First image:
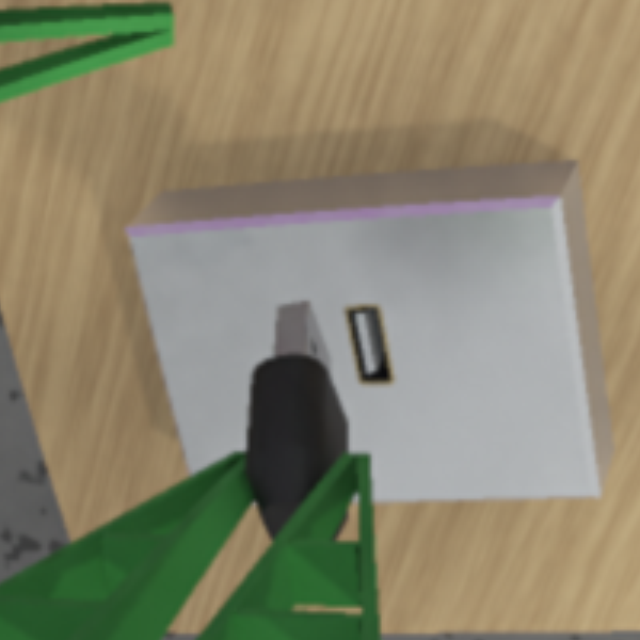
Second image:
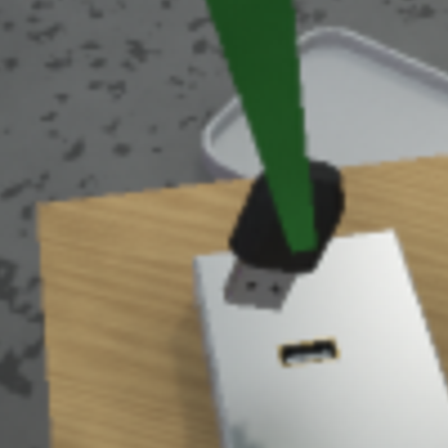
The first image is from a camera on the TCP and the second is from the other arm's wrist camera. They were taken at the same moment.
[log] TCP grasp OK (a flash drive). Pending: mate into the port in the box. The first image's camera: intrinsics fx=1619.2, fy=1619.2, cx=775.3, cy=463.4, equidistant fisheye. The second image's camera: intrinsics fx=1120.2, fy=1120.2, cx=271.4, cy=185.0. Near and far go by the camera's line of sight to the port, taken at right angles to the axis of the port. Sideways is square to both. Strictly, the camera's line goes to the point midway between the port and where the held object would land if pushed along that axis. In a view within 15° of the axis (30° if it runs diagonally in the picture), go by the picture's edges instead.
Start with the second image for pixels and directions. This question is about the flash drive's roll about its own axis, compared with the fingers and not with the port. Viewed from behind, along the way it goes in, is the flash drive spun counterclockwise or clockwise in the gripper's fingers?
counterclockwise
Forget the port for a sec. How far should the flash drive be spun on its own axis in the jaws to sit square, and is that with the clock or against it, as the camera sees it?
4 degrees with the clock
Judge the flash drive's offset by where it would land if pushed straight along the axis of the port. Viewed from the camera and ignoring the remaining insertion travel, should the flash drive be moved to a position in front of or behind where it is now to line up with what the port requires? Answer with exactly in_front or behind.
behind
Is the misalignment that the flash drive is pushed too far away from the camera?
No
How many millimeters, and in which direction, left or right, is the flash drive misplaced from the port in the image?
12.5 mm, left
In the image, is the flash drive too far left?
Yes
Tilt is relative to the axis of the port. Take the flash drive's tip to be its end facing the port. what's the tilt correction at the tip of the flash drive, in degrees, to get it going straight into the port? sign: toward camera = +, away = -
-16°
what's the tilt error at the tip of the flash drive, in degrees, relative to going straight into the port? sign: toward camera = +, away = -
+16°
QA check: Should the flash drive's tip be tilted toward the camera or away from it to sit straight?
The tip should be tilted 16° away from the camera.
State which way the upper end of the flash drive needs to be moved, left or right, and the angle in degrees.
Left, 18 degrees
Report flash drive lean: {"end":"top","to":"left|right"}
{"end":"top","to":"right"}
